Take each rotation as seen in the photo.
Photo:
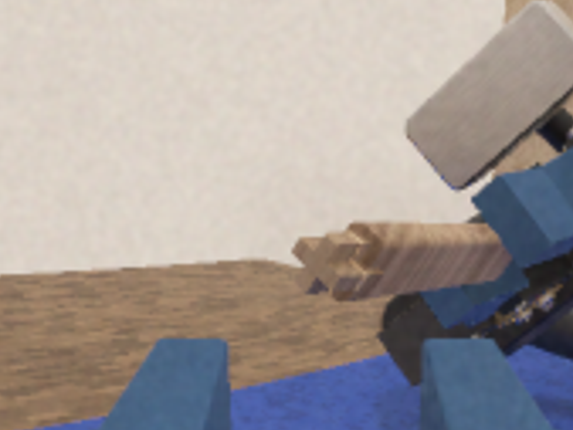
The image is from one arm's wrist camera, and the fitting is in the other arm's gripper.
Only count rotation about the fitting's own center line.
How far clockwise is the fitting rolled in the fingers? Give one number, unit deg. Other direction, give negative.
-16.3
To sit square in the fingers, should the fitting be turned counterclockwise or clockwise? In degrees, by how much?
16.3° clockwise
